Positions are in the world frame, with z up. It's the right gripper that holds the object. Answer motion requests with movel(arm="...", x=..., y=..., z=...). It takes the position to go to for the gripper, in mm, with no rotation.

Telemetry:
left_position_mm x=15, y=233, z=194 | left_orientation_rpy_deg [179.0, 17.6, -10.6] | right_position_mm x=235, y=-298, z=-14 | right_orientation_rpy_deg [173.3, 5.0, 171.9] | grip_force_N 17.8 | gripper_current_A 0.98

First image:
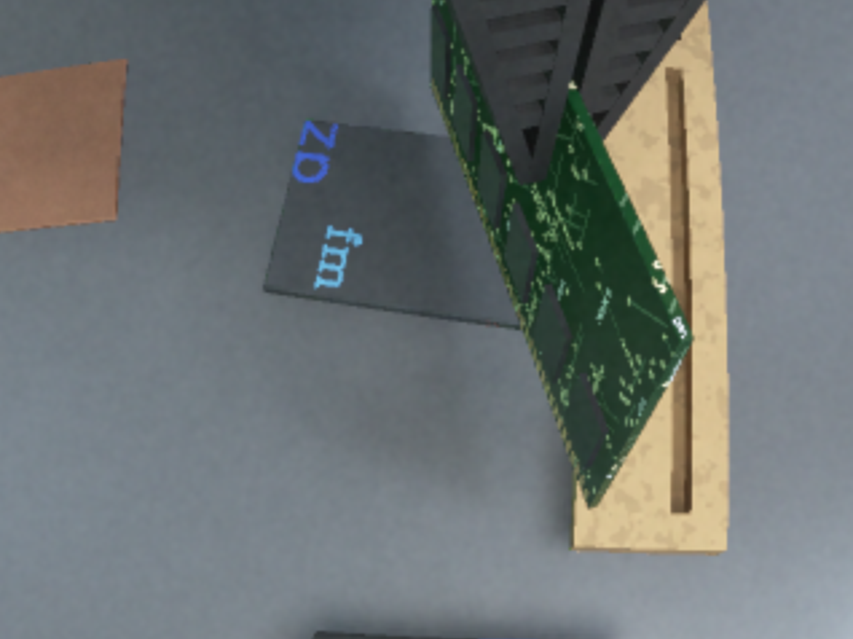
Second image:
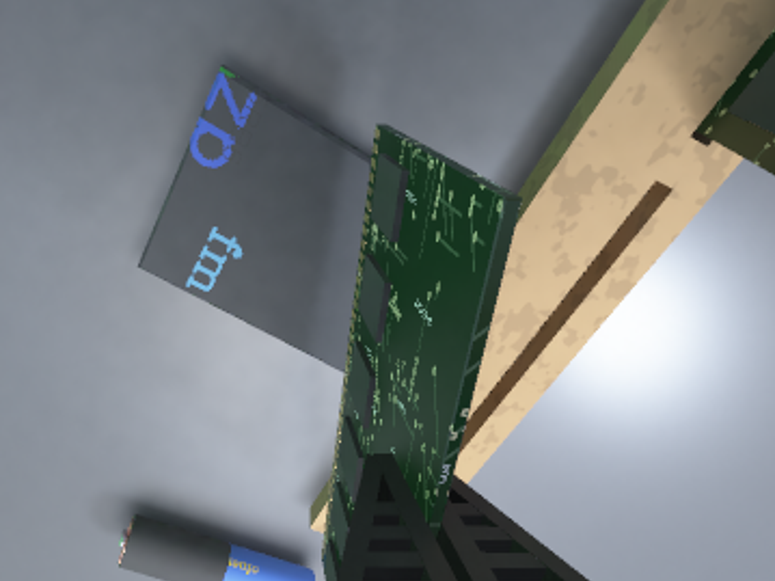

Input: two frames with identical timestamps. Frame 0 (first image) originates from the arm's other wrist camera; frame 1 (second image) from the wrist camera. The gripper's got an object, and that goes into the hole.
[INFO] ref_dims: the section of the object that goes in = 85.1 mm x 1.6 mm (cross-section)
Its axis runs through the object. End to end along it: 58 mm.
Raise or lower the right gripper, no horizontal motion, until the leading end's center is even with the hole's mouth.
movel(arm="right", x=235, y=-298, z=-22)

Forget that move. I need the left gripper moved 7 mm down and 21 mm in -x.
movel(arm="left", x=-6, y=233, z=187)
